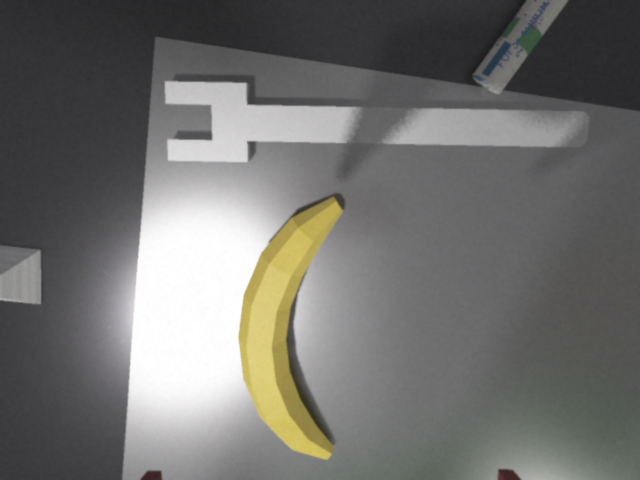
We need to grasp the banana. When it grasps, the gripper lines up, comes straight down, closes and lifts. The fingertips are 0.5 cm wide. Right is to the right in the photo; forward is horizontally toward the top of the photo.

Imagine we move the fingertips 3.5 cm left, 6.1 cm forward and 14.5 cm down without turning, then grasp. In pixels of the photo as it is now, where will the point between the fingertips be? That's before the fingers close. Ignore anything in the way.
(259, 182)

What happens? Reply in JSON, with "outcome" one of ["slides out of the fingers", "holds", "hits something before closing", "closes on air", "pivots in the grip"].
{"outcome": "closes on air"}

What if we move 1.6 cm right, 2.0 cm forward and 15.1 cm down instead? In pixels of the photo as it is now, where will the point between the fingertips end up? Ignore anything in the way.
(357, 258)

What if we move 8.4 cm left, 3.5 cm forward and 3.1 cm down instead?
(50, 307)
